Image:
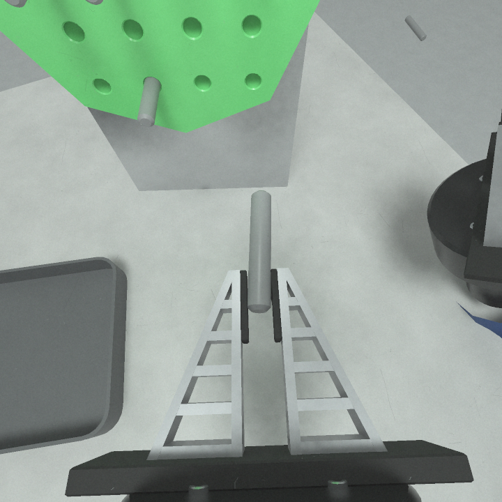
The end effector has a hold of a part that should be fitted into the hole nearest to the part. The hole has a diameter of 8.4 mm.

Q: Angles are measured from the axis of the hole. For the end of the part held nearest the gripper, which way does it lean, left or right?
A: left
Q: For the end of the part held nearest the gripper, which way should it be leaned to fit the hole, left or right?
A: right
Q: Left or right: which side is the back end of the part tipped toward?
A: Left
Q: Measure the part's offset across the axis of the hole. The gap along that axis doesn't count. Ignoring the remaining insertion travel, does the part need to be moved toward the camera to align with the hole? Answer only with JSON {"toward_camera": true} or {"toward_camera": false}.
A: {"toward_camera": false}
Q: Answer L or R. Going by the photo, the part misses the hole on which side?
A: R
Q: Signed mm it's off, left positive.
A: -2.0 mm
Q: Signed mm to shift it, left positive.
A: 2.0 mm
